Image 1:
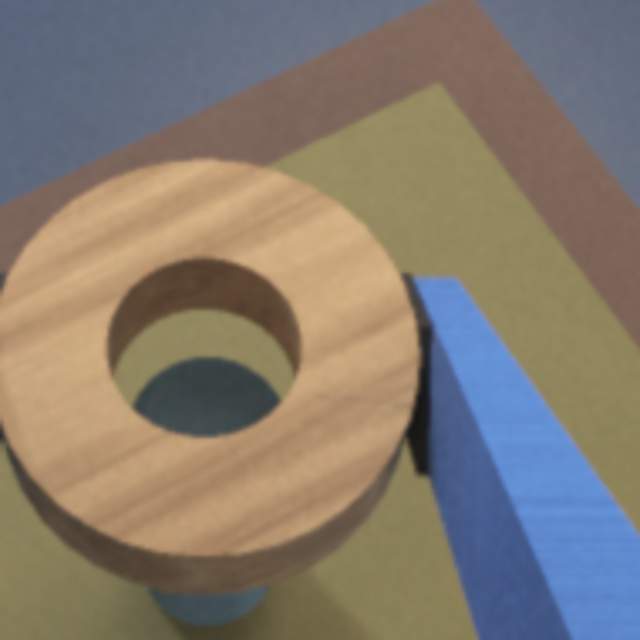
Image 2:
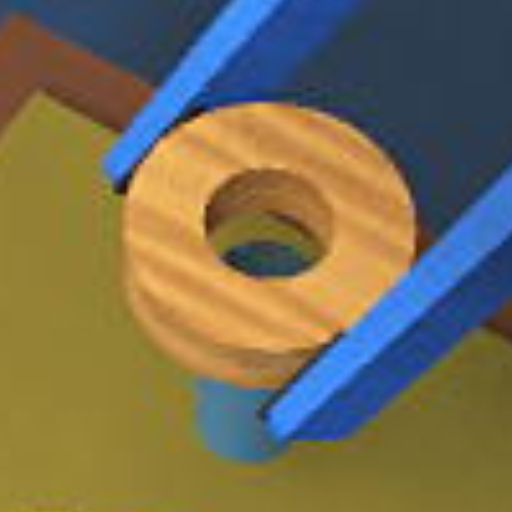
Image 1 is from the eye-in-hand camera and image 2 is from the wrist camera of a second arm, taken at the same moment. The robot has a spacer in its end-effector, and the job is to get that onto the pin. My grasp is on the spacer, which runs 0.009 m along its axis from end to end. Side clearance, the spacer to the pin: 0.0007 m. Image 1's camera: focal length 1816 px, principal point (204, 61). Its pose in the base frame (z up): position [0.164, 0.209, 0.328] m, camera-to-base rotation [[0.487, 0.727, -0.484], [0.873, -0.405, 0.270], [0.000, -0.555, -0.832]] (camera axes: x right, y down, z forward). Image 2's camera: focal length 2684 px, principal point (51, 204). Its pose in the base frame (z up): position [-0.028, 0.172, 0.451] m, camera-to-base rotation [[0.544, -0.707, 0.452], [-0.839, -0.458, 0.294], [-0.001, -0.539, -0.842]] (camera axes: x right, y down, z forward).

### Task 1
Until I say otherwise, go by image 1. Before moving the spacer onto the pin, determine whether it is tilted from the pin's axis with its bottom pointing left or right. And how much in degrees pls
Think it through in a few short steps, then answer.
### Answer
Bottom at (204, 394)
10 mm back along its center line: (204, 338)
If it were straight, that would be at (204, 338)
The difference has a component of 0.1 px right
At about 13.69 px/mm, that's 0.1 / 13.69 = 0.0 mm
Its rear end leans asin(0.0 / 10) = 0° that way
=> 0°
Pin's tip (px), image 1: (208, 425)
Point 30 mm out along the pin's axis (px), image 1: (208, 248)
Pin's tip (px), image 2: (265, 283)
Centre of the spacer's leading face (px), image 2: (264, 265)
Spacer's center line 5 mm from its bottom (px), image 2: (267, 242)
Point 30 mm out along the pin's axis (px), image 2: (284, 133)
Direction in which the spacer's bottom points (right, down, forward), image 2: [0.00, 0.54, 0.84]
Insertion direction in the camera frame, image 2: [0.00, 0.54, 0.84]
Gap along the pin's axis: 4.7 mm
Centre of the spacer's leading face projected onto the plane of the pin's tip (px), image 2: (261, 287)
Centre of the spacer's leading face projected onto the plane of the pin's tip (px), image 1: (204, 417)
